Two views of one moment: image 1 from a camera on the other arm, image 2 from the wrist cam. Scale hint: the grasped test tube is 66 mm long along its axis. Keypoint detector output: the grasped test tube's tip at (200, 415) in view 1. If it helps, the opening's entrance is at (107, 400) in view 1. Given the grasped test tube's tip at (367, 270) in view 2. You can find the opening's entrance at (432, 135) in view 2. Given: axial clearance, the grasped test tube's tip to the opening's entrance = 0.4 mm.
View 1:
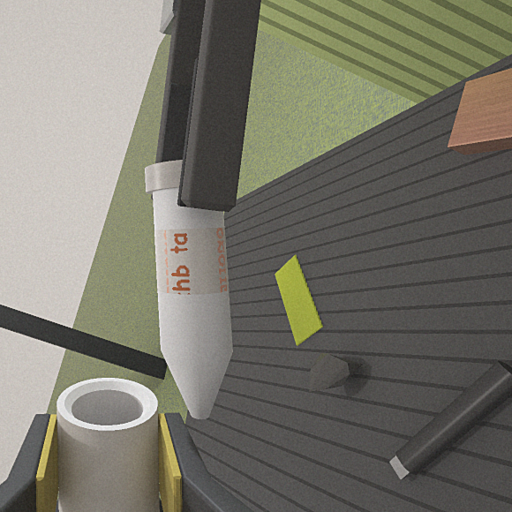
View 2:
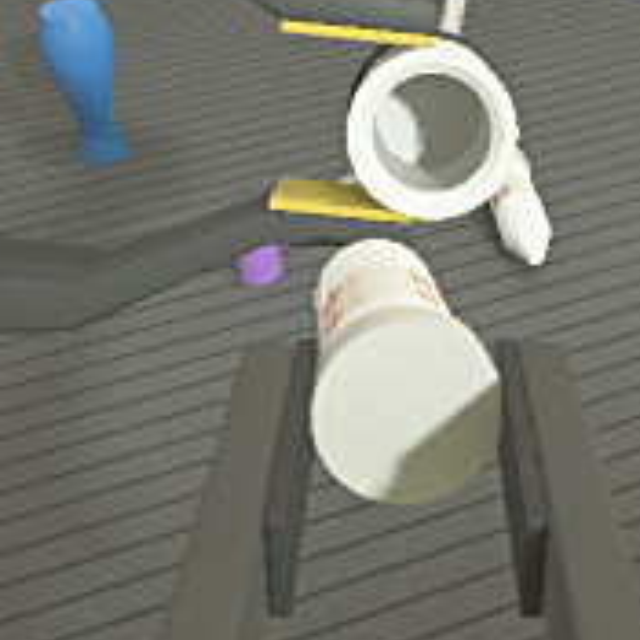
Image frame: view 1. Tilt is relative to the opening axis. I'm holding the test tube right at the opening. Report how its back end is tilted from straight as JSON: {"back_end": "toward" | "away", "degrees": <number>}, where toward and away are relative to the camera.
{"back_end": "away", "degrees": 6}

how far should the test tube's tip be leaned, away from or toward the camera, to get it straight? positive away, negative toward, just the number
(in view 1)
+6°

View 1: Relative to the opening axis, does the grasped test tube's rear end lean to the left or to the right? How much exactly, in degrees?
Left, 2 degrees

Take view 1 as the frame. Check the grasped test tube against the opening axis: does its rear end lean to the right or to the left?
Left

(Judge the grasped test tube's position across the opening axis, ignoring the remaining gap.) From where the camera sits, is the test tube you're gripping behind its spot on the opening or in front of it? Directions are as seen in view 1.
In front

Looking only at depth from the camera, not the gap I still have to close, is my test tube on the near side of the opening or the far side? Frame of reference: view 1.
It's on the near side.
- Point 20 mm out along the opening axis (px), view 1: (105, 330)
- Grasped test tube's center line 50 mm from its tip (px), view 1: (188, 224)
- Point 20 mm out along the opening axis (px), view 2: (435, 154)
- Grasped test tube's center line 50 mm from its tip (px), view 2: (395, 367)
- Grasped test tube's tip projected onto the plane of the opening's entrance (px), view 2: (367, 270)
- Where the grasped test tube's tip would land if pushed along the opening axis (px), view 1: (200, 416)
